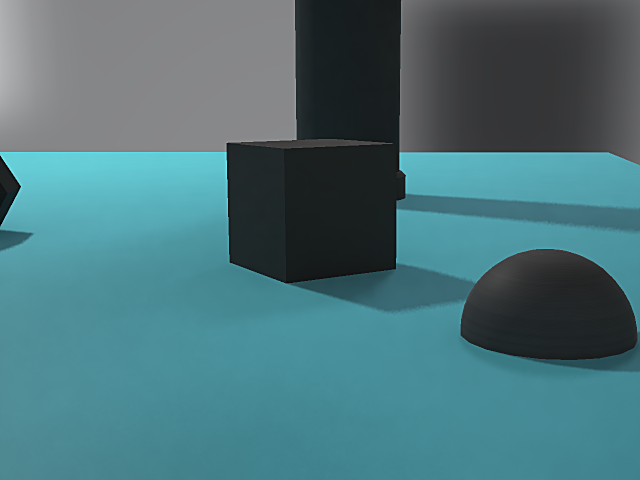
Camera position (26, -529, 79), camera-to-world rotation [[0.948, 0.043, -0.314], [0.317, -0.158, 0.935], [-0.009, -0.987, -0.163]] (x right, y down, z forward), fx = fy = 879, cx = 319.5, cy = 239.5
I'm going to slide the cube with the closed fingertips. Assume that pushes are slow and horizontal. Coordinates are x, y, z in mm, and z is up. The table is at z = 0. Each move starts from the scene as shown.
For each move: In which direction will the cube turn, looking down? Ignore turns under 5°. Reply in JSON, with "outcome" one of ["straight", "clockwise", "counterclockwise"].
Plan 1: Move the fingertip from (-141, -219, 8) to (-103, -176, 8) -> {"outcome": "counterclockwise"}
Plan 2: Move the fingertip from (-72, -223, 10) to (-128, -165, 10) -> {"outcome": "clockwise"}
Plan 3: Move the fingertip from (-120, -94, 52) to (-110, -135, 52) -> {"outcome": "clockwise"}
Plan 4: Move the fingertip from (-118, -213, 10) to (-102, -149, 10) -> {"outcome": "counterclockwise"}
